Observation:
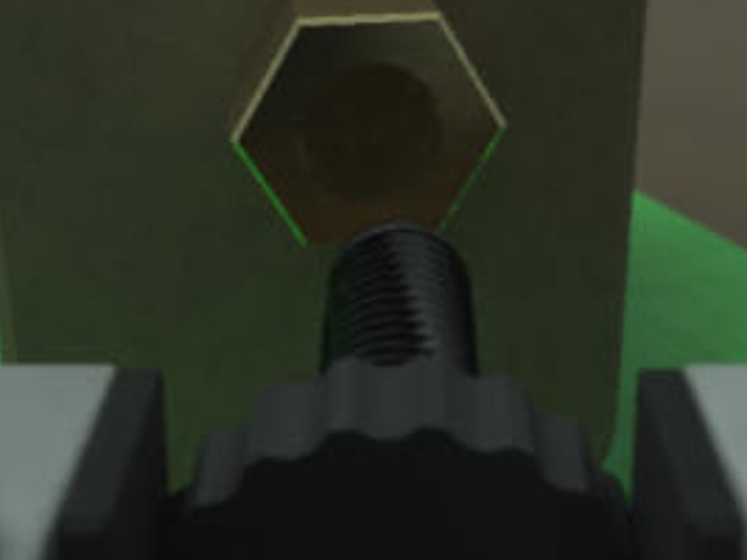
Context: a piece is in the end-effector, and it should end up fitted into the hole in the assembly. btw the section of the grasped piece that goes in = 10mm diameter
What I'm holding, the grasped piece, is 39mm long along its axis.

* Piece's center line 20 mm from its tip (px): (398, 437)
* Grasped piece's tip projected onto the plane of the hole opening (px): (372, 202)
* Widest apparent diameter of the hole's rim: 150 px
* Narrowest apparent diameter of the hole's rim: 138 px
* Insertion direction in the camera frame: [-0.14, -0.46, 0.87]
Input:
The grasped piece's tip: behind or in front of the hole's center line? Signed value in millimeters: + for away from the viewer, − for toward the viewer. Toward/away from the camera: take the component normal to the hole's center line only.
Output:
+5.3
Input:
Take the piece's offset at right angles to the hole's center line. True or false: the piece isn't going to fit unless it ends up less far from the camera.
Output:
True
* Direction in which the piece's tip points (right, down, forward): [0.00, -0.46, 0.89]
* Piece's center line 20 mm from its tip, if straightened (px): (448, 438)
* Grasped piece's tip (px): (399, 284)
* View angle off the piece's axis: 26 degrees
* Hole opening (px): (370, 134)
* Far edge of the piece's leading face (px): (418, 344)
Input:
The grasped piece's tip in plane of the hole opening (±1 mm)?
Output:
No
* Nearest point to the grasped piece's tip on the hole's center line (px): (397, 211)
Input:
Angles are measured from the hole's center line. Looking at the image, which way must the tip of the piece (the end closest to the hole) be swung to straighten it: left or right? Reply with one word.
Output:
left
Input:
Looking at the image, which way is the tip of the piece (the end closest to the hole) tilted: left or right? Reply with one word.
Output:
right
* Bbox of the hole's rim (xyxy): [296, 62, 443, 203]
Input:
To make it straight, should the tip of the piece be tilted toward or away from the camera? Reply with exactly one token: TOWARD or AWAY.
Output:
TOWARD
